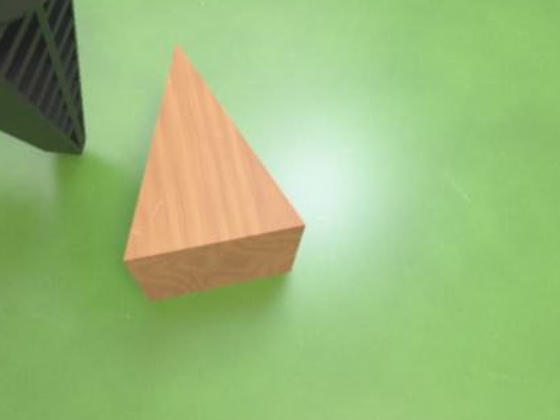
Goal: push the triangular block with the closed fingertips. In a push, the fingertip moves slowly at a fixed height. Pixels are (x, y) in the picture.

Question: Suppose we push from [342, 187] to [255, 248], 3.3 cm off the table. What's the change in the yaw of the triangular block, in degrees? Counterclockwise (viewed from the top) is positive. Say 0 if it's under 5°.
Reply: -31
